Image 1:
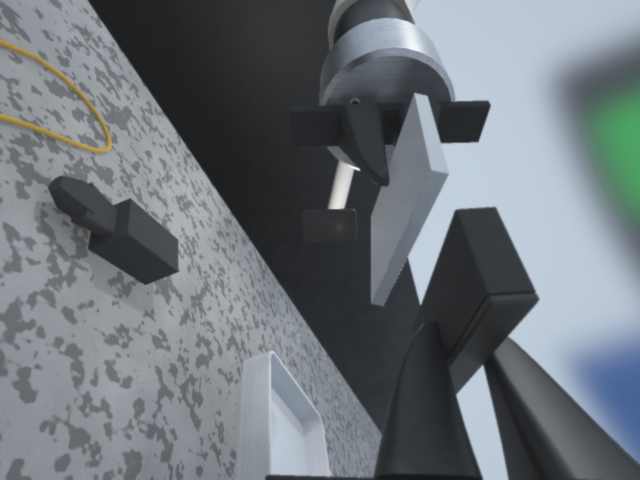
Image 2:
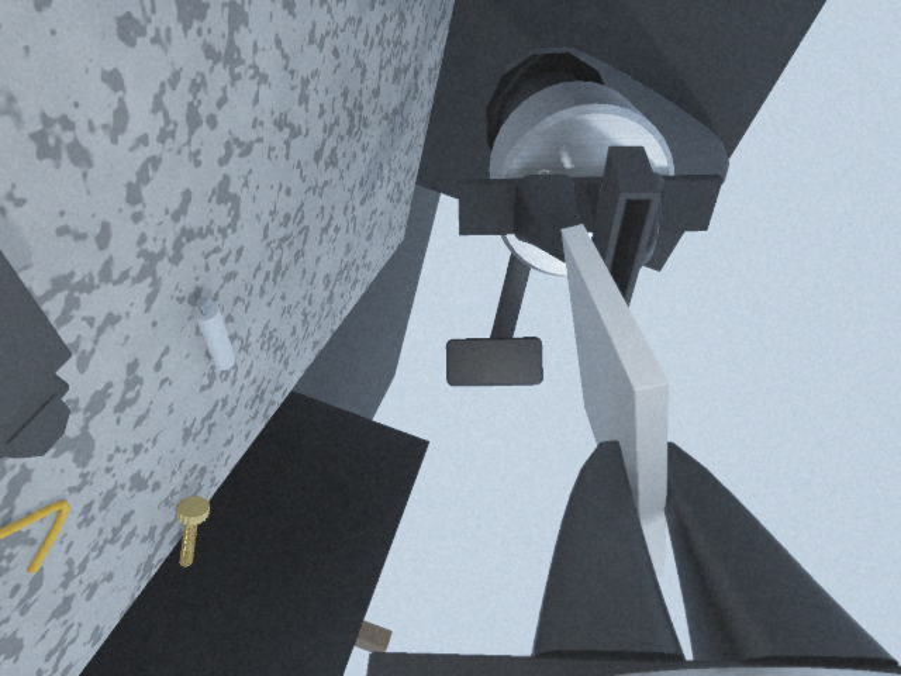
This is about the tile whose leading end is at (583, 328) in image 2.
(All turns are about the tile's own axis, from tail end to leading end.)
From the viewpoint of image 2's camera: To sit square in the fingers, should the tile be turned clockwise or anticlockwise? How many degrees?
12° clockwise
